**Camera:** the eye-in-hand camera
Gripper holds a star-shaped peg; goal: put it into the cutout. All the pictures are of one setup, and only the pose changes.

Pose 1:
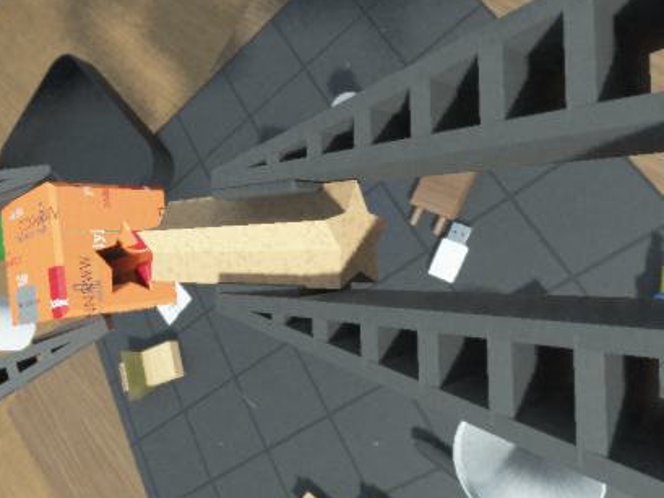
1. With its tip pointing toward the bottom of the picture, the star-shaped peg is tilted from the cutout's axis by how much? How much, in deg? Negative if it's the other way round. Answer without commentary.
-9
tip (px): (170, 244)
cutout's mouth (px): (129, 260)
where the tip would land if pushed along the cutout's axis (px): (107, 262)

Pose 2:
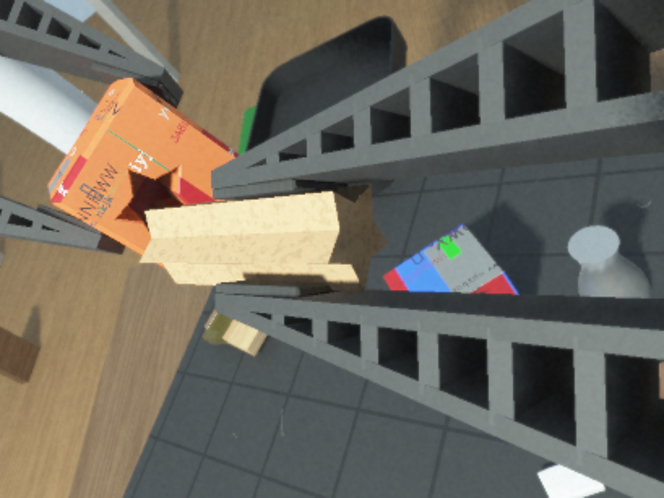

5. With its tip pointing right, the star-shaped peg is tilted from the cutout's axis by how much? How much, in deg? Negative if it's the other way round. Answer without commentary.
-26
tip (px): (170, 241)
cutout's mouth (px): (156, 202)
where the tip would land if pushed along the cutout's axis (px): (159, 231)

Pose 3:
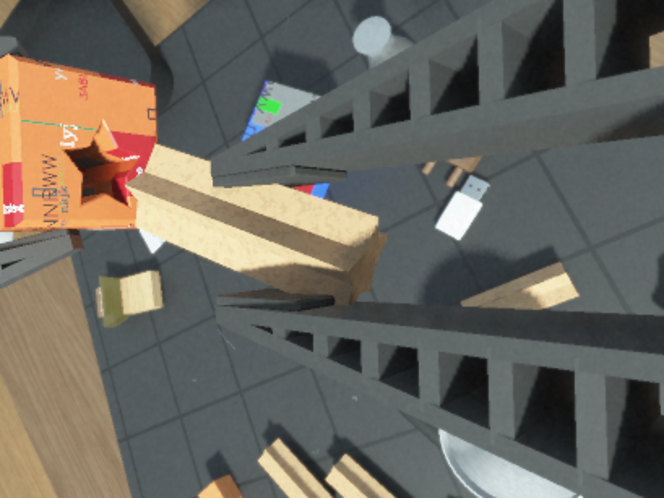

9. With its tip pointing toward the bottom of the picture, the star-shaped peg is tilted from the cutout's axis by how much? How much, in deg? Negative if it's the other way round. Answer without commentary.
-24
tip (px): (153, 186)
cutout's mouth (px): (105, 167)
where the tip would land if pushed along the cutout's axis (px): (129, 190)

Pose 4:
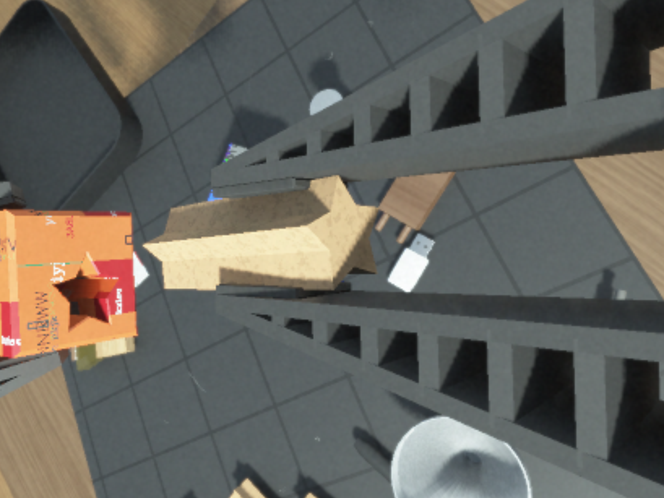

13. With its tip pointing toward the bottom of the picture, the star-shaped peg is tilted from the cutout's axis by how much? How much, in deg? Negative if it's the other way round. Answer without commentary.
1
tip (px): (179, 249)
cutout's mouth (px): (89, 294)
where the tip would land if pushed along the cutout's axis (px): (107, 253)

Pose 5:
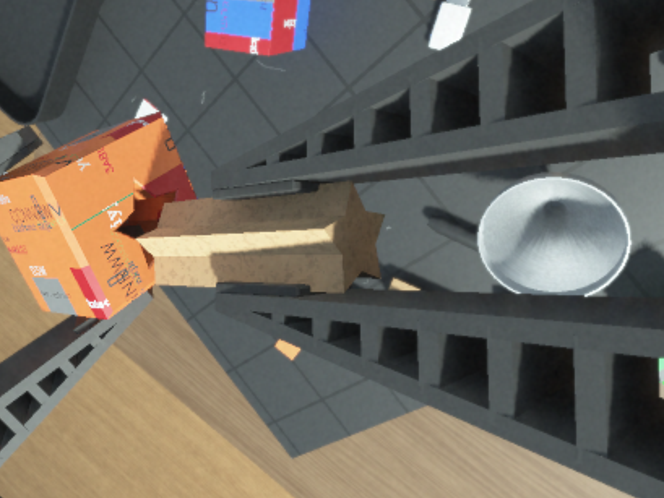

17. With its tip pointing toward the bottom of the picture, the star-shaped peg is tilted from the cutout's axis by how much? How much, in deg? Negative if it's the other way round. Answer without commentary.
0
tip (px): (170, 245)
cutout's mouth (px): (153, 222)
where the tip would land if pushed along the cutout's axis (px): (163, 245)

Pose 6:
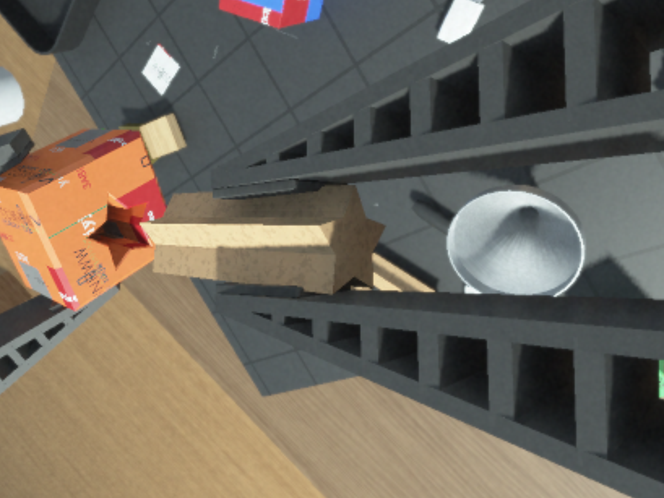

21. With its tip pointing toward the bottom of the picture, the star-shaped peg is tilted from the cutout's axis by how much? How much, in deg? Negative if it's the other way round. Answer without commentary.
7
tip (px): (173, 236)
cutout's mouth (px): (123, 230)
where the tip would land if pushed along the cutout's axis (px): (116, 222)

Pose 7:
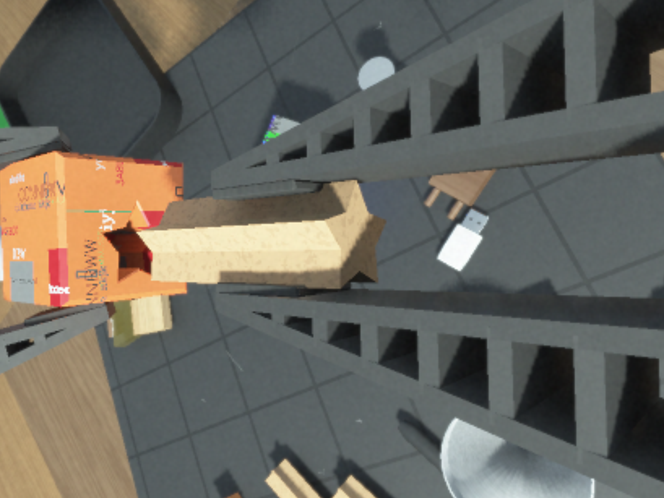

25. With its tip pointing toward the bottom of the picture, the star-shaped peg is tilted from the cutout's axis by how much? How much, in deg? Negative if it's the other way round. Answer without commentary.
0
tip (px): (170, 244)
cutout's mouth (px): (138, 245)
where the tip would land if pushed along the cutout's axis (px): (138, 245)

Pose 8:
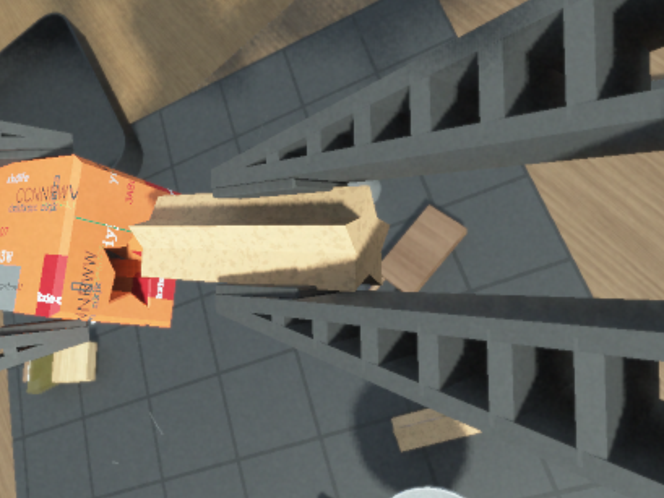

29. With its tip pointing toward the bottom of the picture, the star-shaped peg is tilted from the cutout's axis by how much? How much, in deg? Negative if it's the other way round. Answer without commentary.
0
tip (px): (159, 239)
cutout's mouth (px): (134, 268)
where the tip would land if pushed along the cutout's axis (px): (133, 239)
